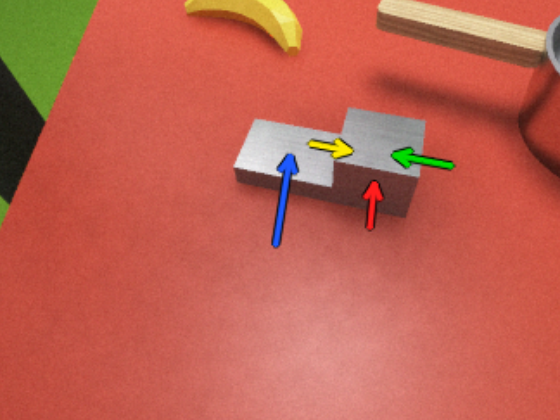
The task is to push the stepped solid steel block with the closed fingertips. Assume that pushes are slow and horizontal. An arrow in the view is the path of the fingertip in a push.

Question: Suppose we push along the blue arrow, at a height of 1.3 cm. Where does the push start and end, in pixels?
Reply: From (275, 244) to (290, 157)

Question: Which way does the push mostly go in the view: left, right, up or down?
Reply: up

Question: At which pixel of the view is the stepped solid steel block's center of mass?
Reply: (346, 161)

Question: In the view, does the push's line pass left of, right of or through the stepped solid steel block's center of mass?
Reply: Left of it

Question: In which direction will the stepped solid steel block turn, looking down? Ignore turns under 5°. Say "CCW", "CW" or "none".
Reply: CW
